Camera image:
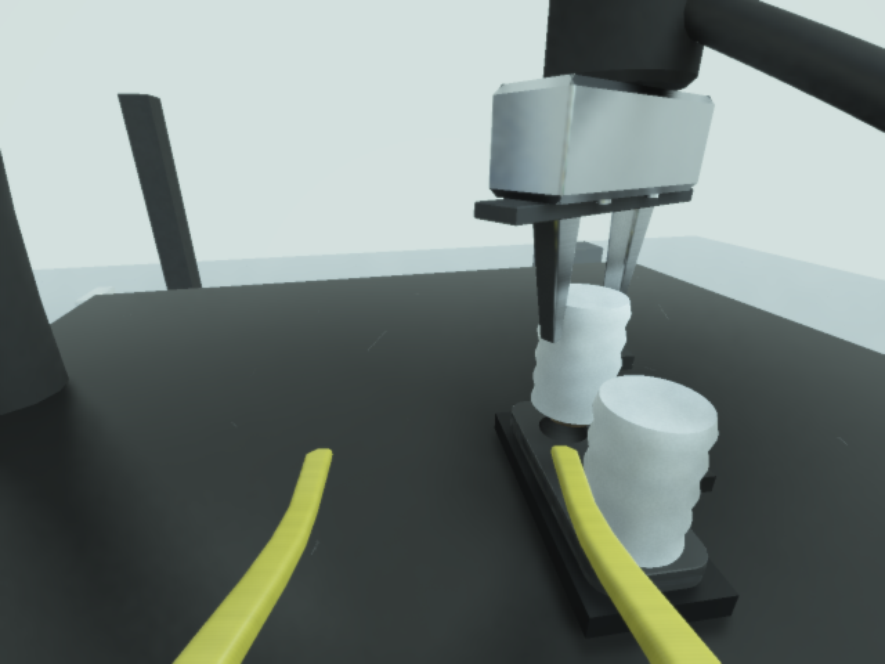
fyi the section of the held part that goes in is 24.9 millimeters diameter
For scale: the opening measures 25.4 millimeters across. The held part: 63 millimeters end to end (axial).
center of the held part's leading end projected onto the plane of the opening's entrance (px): [566, 432]
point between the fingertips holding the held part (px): [581, 329]
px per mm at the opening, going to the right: 2.0

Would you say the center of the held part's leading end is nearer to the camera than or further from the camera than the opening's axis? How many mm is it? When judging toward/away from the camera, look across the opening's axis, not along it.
3.3 mm nearer

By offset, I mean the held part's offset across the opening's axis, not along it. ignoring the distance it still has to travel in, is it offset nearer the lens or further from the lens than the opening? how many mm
nearer the lens, 3.3 mm
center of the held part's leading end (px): [569, 413]
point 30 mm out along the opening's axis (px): [570, 377]
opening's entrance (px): [563, 428]
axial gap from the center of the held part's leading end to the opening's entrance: 11.5 mm
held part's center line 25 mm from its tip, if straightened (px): [575, 369]
